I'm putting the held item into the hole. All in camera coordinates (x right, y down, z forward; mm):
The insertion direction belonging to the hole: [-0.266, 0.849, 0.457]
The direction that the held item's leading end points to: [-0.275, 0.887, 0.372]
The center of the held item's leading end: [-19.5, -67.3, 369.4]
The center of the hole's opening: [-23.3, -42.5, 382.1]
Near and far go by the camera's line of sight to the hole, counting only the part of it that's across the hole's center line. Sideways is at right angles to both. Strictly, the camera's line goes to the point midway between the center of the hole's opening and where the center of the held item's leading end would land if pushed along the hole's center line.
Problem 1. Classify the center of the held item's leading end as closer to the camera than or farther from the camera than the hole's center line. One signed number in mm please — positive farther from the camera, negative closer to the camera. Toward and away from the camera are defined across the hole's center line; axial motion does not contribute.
0.4

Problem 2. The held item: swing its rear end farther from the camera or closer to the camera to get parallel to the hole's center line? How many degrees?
5 degrees closer

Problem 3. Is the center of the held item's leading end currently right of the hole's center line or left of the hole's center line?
Left
